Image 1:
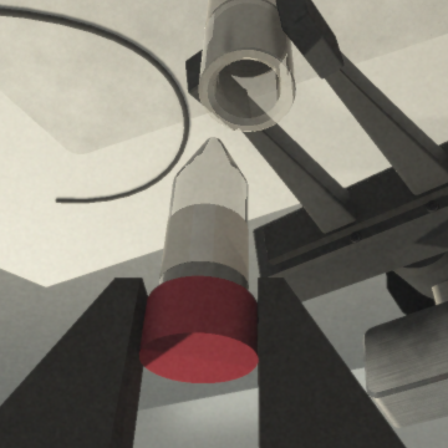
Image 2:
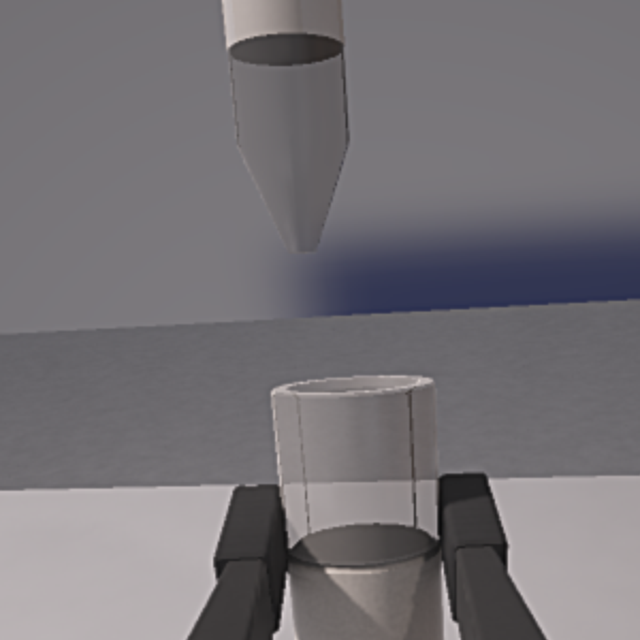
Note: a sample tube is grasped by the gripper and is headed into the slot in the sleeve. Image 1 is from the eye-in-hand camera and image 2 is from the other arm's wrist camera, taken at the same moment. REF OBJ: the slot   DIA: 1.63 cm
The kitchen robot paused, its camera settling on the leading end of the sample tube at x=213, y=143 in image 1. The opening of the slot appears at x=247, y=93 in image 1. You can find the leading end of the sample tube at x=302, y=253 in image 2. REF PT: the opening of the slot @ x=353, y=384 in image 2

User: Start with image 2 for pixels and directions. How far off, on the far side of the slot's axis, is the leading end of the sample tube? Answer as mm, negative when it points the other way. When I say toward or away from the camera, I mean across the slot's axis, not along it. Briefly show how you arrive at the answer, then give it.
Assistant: Image 2: leading end at x=302, y=253, slot at x=353, y=384
Image 1: leading end at x=213, y=143, slot at x=247, y=93
Let g be the gap along the axis, d the offset away from image 2's camera, and s the offset to the right in image 2
s ≈ -5.8 mm
In image 2 it looks 18.3 mm out along the axis: 1.0 g + 0.1 d = 18.3
In image 1 it looks 10.4 mm out along the axis: 0.57 g - 0.64 d - 0.52 s = 10.4
Solving: g = 17.9 mm, d = 4.4 mm
Answer: 4.4
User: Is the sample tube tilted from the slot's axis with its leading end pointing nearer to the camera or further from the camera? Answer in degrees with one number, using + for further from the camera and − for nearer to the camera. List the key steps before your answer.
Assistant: If it were straight, the sample tube would be seen about 93° from end-on
It's seen about 93° from end-on
Its back end leans 93 - 93 = 0°
Answer: 0
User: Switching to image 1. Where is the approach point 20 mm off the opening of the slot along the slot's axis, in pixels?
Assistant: x=246, y=149
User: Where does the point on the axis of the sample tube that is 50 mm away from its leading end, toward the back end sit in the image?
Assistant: x=199, y=358
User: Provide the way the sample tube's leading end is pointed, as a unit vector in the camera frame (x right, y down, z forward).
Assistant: [0.00, -0.79, 0.61]
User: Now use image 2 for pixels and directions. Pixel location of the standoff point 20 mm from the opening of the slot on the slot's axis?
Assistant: x=343, y=232
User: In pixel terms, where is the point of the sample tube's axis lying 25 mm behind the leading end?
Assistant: x=286, y=47
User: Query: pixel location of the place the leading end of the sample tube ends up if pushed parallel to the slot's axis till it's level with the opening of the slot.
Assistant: x=312, y=383
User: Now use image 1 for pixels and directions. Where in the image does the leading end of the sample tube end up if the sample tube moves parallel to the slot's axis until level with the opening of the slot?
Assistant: x=217, y=94
